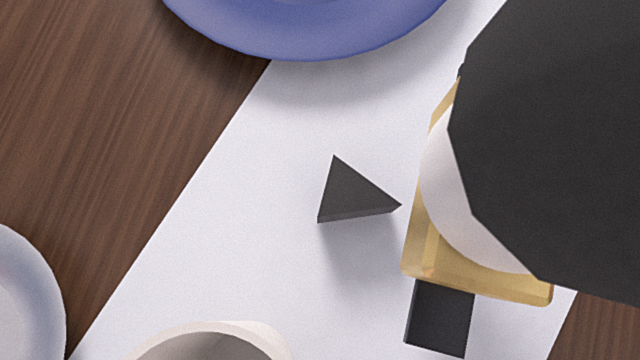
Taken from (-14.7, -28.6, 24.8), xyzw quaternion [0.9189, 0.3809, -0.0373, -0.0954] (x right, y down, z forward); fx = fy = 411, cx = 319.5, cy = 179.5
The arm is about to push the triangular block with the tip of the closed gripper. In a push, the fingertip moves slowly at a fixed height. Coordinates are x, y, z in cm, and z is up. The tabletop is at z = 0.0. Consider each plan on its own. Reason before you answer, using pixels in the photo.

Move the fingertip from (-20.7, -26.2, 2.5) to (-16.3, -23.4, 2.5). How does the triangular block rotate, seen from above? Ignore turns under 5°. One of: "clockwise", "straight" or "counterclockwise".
Center of mass: (348, 196)
Path: (272, 156) to (363, 176)
Looking along the push, its line passes 1.2 cm left of the center of mass.
Pushing on the left turns it clockwise.
Answer: clockwise

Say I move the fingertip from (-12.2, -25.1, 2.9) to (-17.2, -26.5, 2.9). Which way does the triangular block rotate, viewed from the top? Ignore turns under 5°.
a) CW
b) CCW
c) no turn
Center of mass: (348, 196)
Path: (399, 251) to (311, 203)
Looking along the push, its line passes 1.5 cm left of the center of mass.
Pushing on the left turns it clockwise.
Answer: a
